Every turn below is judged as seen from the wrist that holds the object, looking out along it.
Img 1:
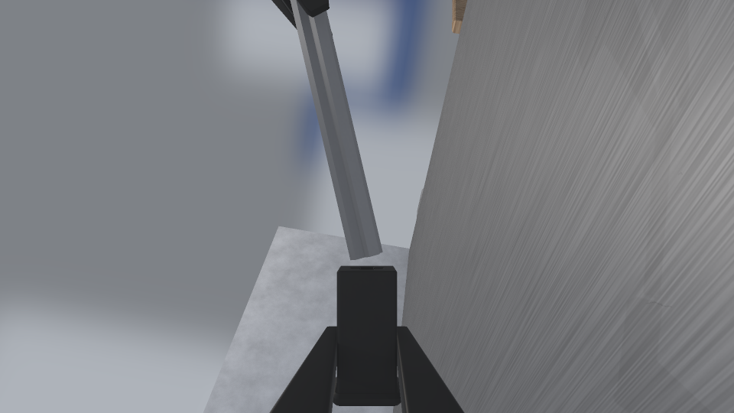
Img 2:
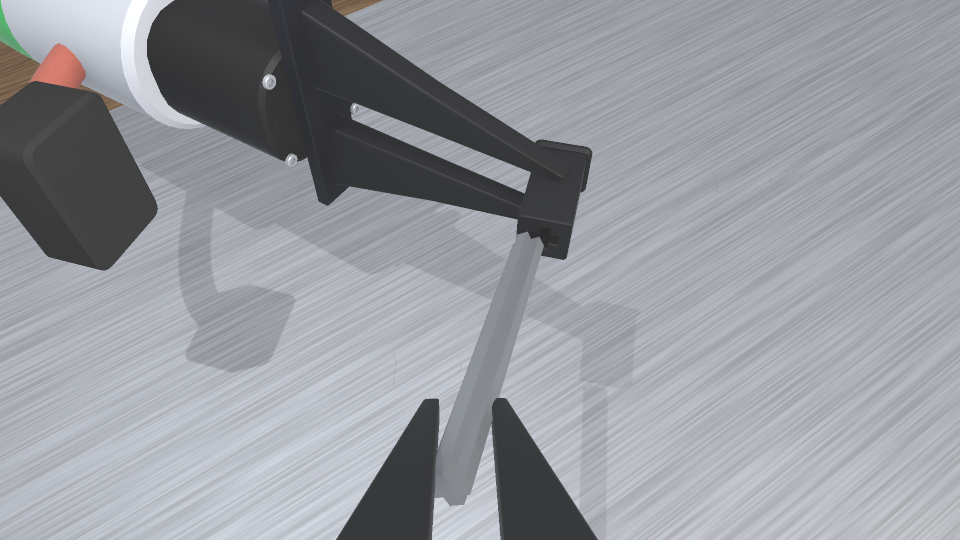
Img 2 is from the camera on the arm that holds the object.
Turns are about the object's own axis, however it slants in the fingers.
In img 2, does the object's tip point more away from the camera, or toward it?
away

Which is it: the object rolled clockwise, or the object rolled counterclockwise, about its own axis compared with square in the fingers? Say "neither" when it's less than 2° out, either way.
counterclockwise
